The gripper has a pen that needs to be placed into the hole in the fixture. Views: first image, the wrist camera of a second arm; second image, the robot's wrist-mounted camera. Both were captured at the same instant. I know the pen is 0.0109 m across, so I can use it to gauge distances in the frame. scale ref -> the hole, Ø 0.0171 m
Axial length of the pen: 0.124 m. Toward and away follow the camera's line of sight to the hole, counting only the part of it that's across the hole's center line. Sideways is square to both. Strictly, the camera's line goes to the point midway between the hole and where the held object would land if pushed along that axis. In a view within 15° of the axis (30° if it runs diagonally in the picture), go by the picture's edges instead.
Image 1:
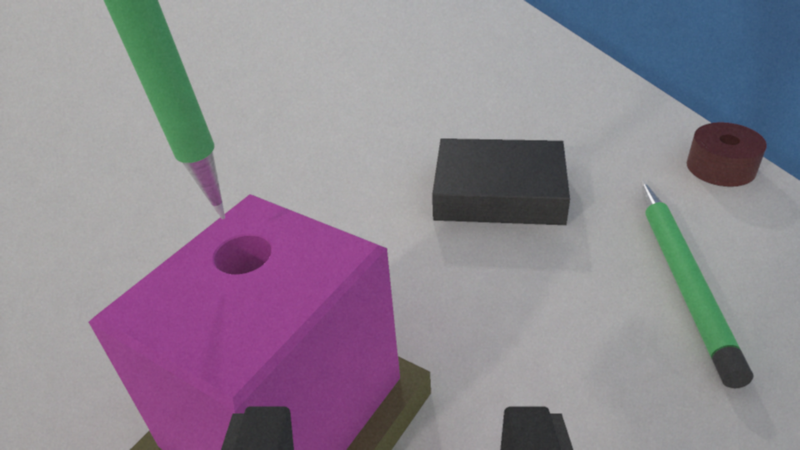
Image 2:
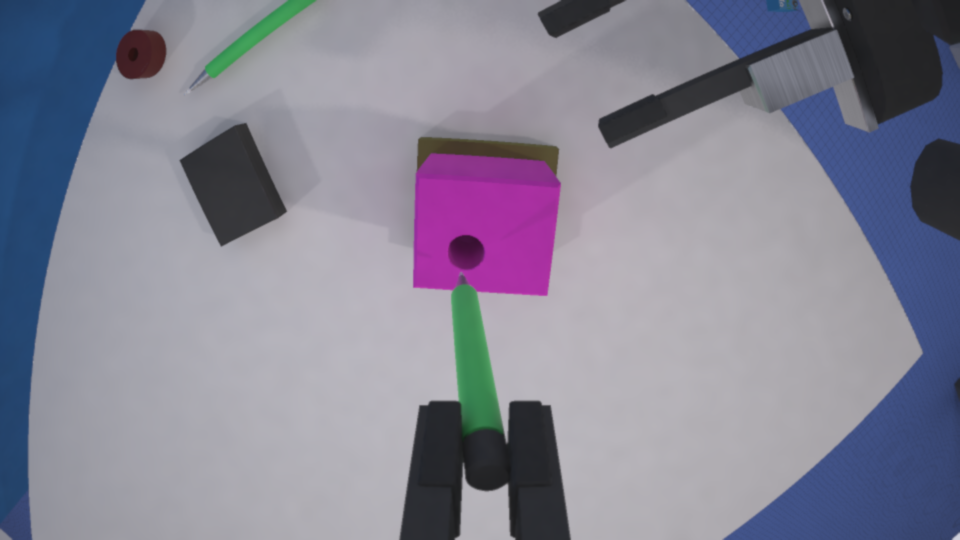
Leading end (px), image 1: (223, 217)
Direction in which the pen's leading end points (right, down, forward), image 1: [0.11, 0.70, 0.70]
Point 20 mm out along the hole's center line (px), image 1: (226, 201)
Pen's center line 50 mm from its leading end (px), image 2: (468, 325)
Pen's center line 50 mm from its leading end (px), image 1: (160, 70)
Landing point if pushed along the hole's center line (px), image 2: (462, 264)
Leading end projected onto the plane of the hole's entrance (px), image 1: (231, 243)
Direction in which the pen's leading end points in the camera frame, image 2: [-0.09, -0.37, 0.93]
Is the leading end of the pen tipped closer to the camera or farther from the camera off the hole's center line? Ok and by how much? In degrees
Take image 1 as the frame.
Farther, 3.4°
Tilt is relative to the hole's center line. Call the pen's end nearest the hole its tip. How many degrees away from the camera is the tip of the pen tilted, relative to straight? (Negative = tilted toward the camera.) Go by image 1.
3.4°
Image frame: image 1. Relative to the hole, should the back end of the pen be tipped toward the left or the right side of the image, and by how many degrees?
Toward the right side, 4.2 degrees
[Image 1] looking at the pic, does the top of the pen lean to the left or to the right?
left
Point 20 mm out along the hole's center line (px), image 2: (464, 268)
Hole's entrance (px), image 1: (242, 253)
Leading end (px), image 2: (461, 272)
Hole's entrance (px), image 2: (466, 252)
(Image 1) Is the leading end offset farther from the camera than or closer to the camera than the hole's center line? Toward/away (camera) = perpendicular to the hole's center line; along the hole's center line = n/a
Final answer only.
Farther
